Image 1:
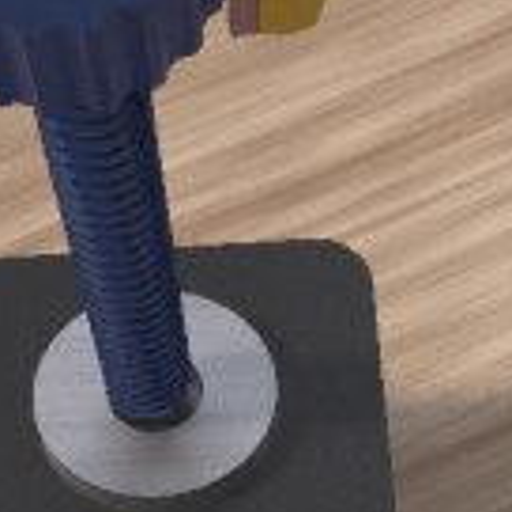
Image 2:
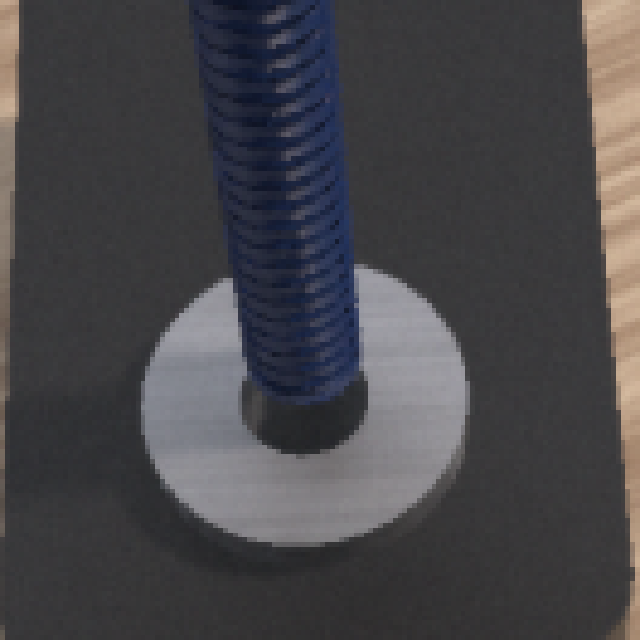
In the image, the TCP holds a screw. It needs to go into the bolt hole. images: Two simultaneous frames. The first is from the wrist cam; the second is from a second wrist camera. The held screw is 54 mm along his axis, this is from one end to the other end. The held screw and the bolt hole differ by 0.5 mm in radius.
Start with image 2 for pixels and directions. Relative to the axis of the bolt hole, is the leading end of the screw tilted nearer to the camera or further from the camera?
nearer
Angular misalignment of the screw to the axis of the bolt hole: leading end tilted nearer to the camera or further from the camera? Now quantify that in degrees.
8 deg nearer
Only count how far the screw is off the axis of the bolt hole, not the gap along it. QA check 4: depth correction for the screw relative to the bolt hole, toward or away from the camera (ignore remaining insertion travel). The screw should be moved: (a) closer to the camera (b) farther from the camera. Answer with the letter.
a
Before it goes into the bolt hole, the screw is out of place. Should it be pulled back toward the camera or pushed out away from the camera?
Pulled back
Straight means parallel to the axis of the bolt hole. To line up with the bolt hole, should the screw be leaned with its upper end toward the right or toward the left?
Its upper end should be leaned toward the left.
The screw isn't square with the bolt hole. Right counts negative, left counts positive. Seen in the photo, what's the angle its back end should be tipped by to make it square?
2°
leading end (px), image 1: x=149, y=379
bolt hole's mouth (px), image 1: x=154, y=390
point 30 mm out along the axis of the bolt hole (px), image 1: x=120, y=135
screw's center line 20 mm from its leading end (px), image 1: x=122, y=248
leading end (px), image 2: x=304, y=362
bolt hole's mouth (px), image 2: x=304, y=397
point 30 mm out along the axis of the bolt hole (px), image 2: x=249, y=103
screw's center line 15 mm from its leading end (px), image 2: x=284, y=196
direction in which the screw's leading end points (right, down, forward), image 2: [0.01, 0.48, 0.87]
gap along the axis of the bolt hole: 3 mm
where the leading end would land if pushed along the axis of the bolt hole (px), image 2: x=308, y=385
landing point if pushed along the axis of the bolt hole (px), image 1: x=151, y=399
